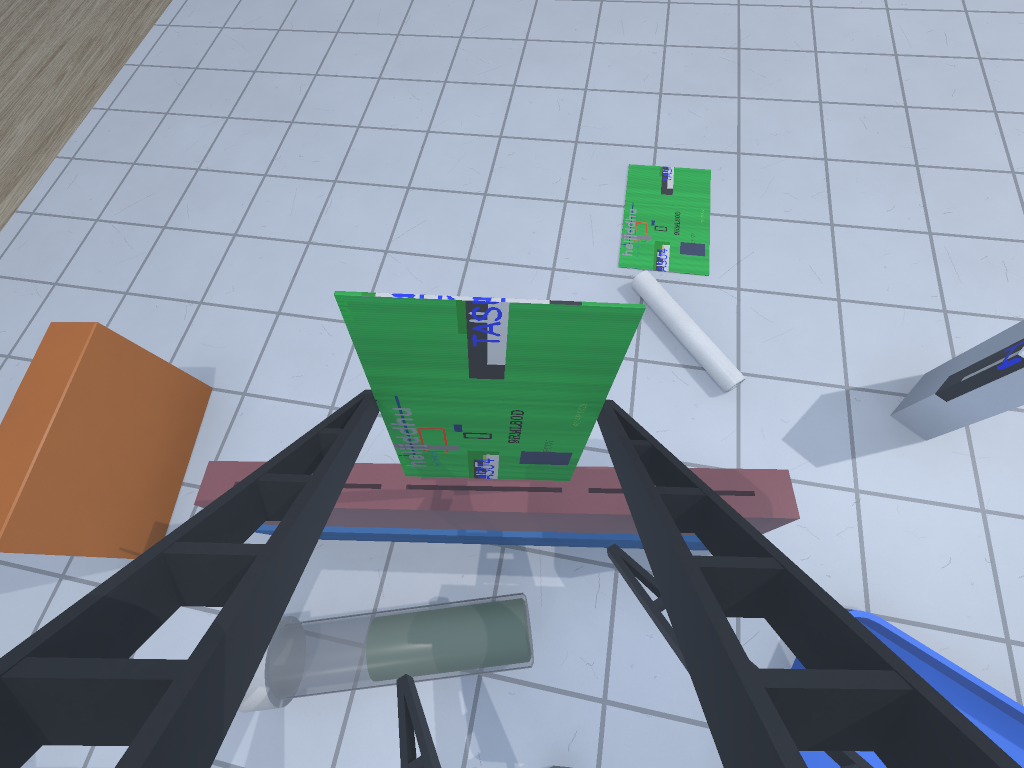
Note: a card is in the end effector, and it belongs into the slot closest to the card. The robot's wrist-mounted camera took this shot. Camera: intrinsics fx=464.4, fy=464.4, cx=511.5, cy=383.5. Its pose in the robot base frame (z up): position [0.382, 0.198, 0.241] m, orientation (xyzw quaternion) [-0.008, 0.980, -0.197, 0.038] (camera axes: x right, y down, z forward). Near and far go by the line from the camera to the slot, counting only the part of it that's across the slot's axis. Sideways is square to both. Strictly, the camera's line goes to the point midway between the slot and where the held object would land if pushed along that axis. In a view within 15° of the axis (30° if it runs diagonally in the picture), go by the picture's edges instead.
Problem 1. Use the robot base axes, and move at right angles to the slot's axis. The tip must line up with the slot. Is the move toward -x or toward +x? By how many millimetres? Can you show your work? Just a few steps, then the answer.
Move to the right ≈ -3.0 mm, along [-0.89, -0.45, -0.04]
Move away from the viewer ≈ 0.4 mm, along [0.45, -0.89, -0.07]
x: -3.0 × -0.89 + 0.4 × 0.45 = 2.8 mm
=> +x, 2.8 mm
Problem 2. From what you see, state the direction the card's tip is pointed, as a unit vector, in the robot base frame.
[0.12, 0.17, -0.98]
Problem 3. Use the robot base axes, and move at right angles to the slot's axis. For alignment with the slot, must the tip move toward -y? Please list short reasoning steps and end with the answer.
Move to the right ≈ -3.0 mm, along [-0.89, -0.45, -0.04]
Move away from the viewer ≈ 0.4 mm, along [0.45, -0.89, -0.07]
y: -3.0 × -0.45 + 0.4 × -0.89 = 1.0 mm
=> no
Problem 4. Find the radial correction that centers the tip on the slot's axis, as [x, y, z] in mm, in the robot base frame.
[2.9, 1.1, 0.1]
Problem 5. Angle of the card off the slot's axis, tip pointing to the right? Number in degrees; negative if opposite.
-8
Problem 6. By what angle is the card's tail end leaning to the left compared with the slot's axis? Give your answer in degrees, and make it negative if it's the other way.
-8
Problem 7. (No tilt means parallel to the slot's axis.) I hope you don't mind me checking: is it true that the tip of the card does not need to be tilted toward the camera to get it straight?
Yes
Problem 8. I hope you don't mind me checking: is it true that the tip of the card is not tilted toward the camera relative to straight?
No
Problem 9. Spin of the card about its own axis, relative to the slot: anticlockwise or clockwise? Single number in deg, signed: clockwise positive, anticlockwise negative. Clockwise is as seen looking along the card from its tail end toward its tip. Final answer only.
-1
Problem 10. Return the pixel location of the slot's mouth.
[483, 488]
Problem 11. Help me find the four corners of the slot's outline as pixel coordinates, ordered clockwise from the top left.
[408, 484], [560, 487], [560, 492], [407, 489]
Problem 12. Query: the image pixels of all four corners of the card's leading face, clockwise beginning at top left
[410, 474], [565, 478], [565, 481], [409, 476]
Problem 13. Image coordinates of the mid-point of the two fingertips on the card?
[489, 405]
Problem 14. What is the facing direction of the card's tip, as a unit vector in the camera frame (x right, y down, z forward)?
[-0.05, 0.53, 0.85]
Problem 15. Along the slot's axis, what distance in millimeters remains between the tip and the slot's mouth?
9.9 mm
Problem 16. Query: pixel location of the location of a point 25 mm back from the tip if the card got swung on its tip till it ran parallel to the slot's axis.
[478, 453]
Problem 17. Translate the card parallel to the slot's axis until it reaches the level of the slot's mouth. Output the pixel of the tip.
[491, 485]
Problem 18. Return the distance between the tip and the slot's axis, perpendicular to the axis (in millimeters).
3.1 mm
